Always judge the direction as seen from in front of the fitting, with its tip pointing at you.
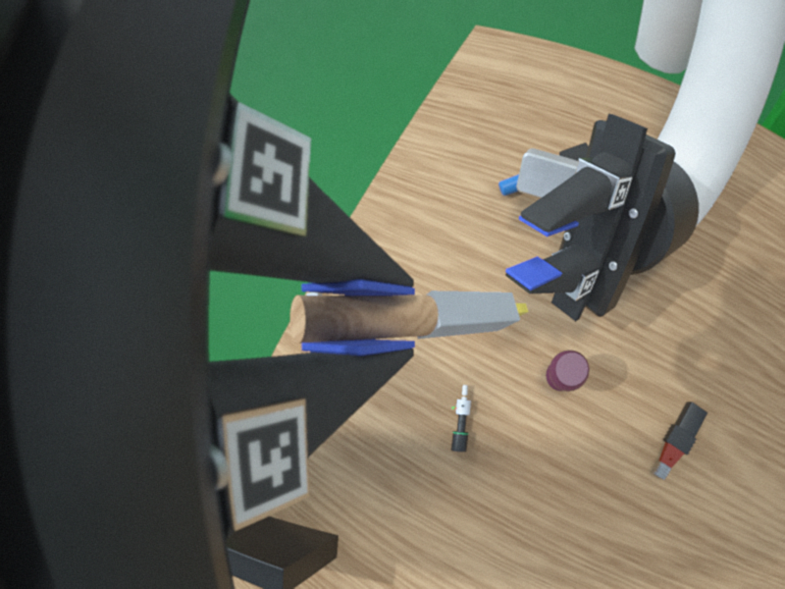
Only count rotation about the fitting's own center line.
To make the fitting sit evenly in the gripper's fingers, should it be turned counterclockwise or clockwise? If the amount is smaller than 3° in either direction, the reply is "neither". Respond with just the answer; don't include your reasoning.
counterclockwise

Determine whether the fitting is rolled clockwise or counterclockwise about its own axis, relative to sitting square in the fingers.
clockwise
